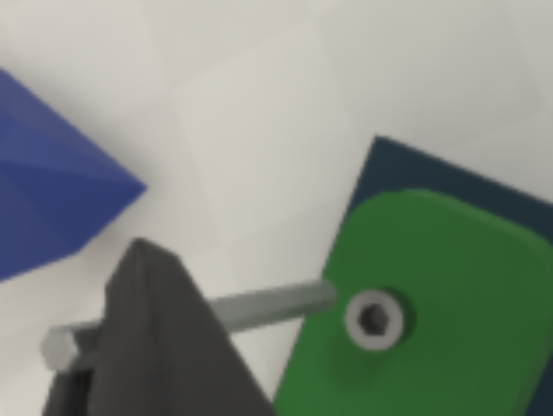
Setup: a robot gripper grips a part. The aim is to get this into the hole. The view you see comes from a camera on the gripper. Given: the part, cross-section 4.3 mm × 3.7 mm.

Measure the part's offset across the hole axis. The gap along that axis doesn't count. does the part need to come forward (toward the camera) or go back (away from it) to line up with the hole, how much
forward, 2.2 mm

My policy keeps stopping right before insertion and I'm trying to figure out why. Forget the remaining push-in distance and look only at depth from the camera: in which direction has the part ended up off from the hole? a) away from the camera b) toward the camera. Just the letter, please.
a

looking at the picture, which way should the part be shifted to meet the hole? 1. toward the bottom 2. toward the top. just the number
1

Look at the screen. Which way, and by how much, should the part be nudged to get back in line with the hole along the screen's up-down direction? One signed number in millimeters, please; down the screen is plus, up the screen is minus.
+4.7 mm

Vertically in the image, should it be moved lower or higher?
Lower

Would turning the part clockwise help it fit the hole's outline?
No.

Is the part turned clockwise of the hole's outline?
Yes.

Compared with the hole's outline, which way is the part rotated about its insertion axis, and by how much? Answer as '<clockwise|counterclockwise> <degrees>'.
clockwise 12
